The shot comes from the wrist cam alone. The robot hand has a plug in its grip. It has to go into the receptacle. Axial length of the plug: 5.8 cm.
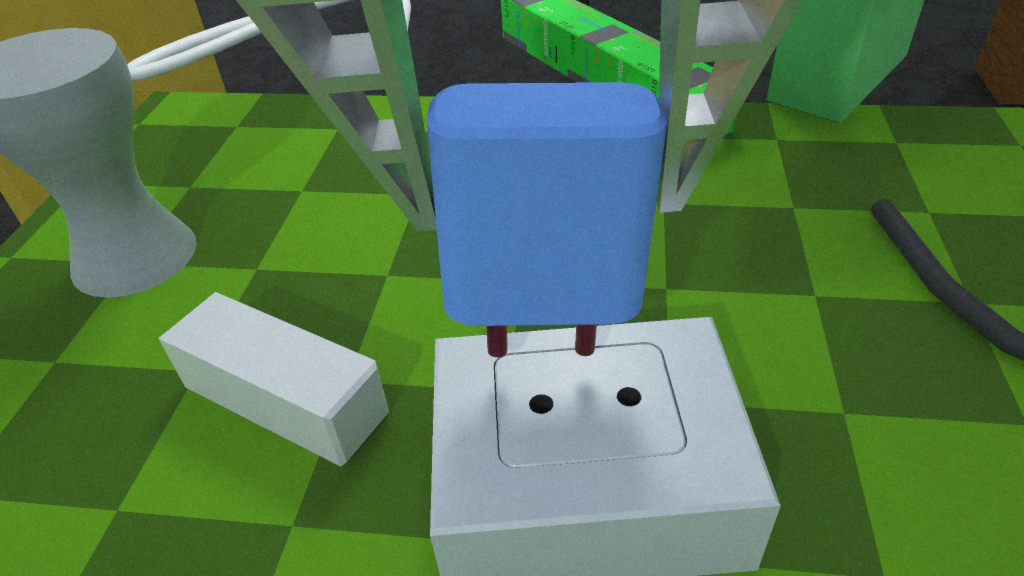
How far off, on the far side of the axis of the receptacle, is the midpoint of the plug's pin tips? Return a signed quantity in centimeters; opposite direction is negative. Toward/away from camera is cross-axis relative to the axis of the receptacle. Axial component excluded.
0.82

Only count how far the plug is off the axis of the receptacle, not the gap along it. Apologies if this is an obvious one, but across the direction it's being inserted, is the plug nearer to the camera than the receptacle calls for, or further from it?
further

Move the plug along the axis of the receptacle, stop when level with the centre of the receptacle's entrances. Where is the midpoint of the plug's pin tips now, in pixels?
(542, 371)

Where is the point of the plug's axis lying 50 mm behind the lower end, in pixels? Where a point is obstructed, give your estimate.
(545, 148)

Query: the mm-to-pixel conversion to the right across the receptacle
4.7

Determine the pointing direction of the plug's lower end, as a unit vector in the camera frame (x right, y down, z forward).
[0.00, 0.77, 0.64]

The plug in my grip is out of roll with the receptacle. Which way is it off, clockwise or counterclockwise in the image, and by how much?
Clockwise, by 3°.

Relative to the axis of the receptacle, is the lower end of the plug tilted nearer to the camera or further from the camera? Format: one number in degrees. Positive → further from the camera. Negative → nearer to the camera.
-3

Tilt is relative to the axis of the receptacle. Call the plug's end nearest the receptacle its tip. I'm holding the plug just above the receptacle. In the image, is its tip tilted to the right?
No

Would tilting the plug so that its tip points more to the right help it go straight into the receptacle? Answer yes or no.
yes

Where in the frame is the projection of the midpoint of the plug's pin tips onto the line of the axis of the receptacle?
(585, 379)

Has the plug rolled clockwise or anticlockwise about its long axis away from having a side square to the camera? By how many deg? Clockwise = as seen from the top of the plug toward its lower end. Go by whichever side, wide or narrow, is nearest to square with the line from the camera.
Anticlockwise, 3°

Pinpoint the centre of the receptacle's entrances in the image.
(585, 400)

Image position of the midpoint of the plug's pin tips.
(541, 351)

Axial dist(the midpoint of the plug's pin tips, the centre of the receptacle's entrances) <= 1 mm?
No

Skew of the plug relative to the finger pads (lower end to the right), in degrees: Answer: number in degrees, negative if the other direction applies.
-5
